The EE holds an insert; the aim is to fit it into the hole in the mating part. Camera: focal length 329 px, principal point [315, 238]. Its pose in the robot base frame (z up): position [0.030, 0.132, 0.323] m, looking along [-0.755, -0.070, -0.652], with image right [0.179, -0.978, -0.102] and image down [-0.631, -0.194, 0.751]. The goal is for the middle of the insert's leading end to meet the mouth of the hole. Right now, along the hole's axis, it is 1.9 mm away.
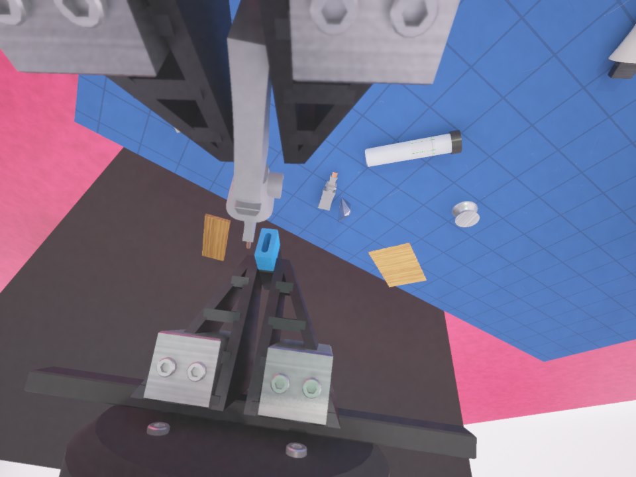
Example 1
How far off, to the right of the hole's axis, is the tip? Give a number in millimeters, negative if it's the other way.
-4.7
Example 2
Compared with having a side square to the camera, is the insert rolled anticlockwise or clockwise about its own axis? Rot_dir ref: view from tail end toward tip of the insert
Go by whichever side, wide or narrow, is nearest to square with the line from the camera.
Clockwise
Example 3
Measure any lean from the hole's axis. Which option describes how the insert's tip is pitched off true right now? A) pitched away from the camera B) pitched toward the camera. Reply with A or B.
A
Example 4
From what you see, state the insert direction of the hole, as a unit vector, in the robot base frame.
[-0.98, -0.15, -0.12]
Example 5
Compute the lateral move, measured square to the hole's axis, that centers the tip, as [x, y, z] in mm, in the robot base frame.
[0.8, -4.6, -1.0]
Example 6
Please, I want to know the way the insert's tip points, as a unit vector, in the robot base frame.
[-0.99, 0.02, -0.11]
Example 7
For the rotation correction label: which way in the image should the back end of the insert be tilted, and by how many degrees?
Left, 9.0°
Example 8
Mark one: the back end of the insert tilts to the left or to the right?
right
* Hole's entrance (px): [266, 242]
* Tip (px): [249, 240]
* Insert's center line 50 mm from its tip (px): [254, 84]
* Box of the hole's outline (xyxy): [261, 233, 271, 252]
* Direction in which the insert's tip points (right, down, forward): [-0.18, 0.54, 0.82]
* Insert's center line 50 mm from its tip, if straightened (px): [205, 77]
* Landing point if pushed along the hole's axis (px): [250, 243]
